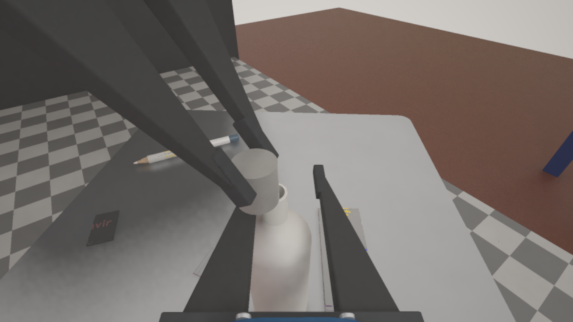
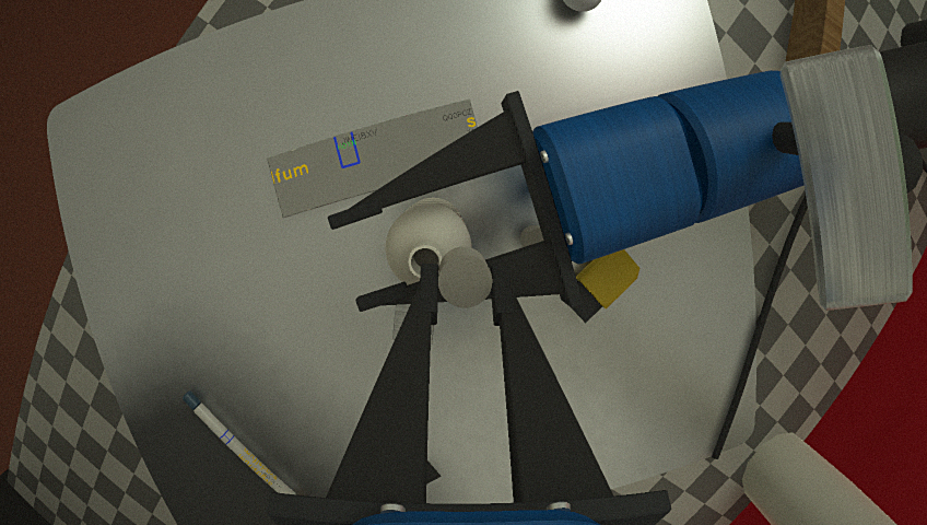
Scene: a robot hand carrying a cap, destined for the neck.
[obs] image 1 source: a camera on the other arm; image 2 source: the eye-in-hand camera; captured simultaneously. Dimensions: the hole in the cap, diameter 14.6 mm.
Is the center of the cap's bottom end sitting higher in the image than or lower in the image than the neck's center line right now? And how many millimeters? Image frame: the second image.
lower, 1.4 mm
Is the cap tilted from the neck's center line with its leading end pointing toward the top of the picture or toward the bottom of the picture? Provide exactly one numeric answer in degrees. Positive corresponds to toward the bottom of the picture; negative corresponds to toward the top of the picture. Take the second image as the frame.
0
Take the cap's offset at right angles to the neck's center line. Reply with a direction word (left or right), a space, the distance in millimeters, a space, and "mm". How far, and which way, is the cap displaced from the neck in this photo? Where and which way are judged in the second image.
right 14.6 mm
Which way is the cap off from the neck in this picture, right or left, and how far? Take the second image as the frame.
Right, 14.6 mm
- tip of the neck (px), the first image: (273, 192)
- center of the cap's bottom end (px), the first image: (258, 198)
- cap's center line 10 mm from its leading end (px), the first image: (256, 181)
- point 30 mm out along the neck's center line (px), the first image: (270, 141)
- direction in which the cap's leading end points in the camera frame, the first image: [0.01, 0.77, 0.64]
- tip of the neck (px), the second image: (425, 262)
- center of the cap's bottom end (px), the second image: (463, 270)
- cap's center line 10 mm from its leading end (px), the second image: (464, 275)
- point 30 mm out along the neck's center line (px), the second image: (421, 278)
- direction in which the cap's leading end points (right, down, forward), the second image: [-0.04, -0.18, 0.98]
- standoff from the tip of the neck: 9.9 mm
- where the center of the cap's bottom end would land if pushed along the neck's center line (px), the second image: (462, 265)
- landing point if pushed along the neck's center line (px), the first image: (259, 213)
